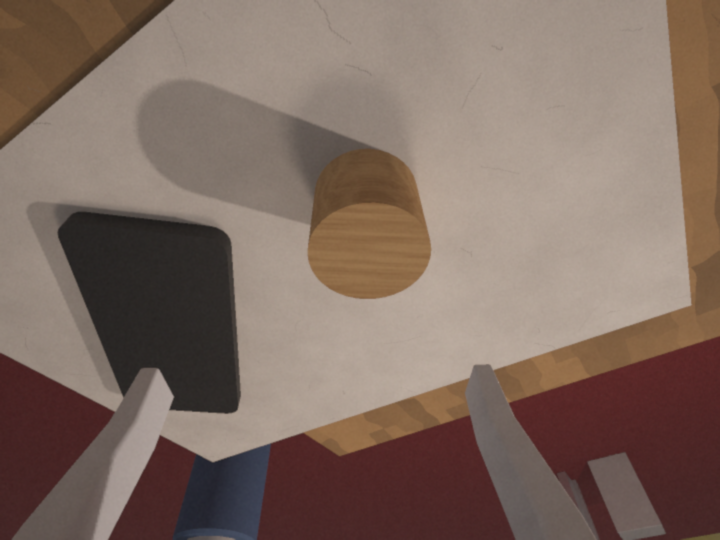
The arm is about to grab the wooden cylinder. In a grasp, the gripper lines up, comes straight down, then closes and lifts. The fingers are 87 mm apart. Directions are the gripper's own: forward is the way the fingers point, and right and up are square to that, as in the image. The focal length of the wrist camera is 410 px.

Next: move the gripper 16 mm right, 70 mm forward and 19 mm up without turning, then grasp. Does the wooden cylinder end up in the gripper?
Yes

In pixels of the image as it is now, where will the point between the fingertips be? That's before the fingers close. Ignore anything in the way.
(367, 197)

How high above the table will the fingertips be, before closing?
25 mm

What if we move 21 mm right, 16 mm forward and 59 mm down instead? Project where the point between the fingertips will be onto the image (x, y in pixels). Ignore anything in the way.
(381, 429)

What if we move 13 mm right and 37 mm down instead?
(363, 442)

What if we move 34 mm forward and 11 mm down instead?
(325, 319)

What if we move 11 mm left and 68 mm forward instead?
(302, 239)
